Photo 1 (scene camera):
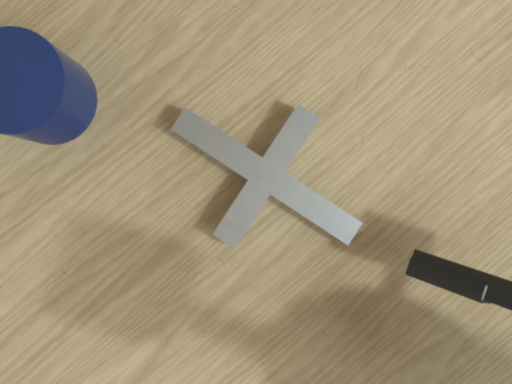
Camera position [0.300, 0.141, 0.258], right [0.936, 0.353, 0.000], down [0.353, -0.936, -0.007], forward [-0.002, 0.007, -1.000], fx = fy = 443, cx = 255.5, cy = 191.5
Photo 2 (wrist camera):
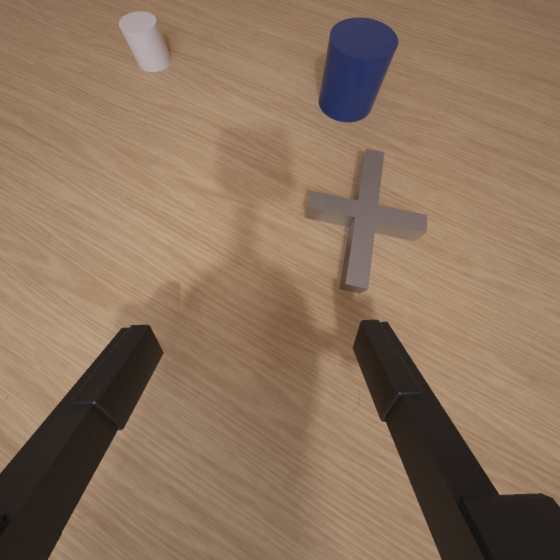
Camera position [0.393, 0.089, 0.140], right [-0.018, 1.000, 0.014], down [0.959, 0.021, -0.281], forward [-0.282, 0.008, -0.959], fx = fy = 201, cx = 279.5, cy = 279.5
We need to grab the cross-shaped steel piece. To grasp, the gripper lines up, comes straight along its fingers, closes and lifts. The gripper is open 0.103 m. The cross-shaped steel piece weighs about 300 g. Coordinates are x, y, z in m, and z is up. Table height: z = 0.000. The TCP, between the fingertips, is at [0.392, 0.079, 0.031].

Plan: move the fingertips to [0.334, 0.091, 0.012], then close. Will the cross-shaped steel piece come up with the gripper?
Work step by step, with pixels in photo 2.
Open fingertips: [206, 250] and [355, 248]
Their height above the table: 0.012 m
Way in: a finger hits the cross-shaped steel piece at [369, 273].
Answer: No.
